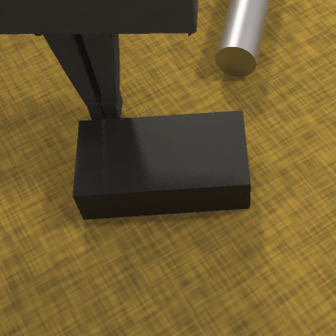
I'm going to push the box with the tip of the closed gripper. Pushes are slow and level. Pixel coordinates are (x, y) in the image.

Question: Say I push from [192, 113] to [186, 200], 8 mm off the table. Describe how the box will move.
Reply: It slides, and turns clockwise by about 45° (seen from above).
